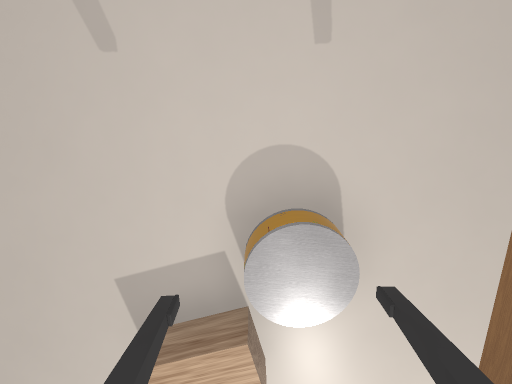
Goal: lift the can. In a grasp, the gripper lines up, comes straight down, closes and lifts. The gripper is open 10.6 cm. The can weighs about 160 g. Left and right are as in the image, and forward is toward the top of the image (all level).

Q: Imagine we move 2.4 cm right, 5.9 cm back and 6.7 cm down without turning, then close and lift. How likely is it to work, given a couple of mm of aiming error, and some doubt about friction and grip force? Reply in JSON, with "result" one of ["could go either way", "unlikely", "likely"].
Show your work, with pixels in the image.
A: Open fingertips: [234, 311] and [363, 305]
Their height above the table: 1.9 cm
Way in: clear.
The fingers overlap it by 1.6 cm from their tips.
They meet a corner or a slope.
That's too steep for friction to hold.
Answer: {"result": "unlikely"}
